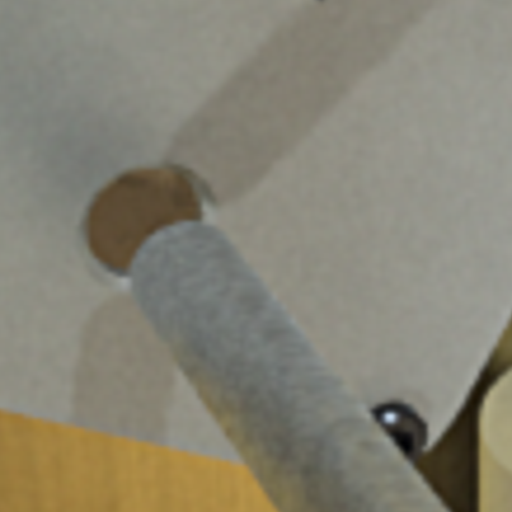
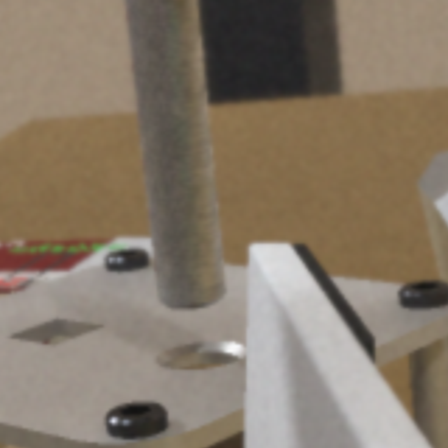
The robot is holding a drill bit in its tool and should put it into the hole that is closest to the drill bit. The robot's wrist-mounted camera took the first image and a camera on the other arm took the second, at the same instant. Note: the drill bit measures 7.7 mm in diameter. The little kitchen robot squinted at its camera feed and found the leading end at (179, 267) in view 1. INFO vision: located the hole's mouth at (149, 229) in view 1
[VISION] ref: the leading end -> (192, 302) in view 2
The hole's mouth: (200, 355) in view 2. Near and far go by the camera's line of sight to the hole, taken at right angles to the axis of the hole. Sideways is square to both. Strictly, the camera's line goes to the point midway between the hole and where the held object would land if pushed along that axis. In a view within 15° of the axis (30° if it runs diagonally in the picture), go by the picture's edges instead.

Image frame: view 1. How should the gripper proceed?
It's lined up and straight, so slide it straight in.
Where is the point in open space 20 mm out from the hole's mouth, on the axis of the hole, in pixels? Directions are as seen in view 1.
(253, 370)
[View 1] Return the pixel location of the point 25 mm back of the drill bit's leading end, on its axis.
(324, 463)
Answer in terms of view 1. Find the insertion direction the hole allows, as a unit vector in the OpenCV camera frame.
[-0.45, -0.51, 0.74]
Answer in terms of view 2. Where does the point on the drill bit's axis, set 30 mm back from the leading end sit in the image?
(164, 33)
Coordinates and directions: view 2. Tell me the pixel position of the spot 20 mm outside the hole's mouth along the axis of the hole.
(182, 182)
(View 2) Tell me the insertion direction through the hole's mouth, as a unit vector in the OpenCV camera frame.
[0.13, 0.95, 0.27]
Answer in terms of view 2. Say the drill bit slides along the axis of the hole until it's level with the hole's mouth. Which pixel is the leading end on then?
(198, 355)
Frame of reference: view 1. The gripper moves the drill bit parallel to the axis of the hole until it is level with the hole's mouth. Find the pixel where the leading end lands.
(149, 226)
